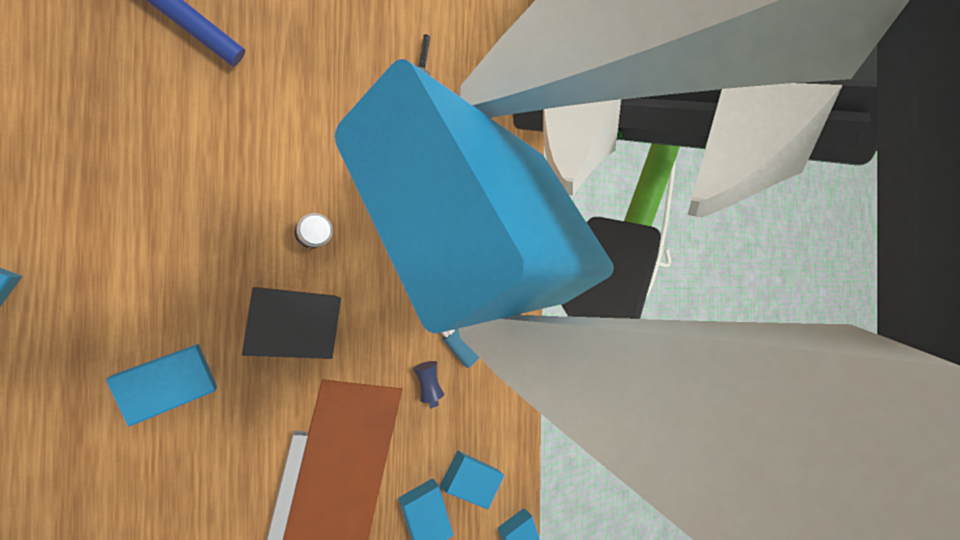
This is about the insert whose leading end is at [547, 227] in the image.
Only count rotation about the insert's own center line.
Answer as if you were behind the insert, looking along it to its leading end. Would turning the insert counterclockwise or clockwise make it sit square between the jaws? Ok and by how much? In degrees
clockwise, 32 degrees

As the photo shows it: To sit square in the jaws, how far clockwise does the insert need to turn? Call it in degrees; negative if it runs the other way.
32

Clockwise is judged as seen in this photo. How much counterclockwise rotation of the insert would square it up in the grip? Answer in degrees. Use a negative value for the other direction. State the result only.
-32
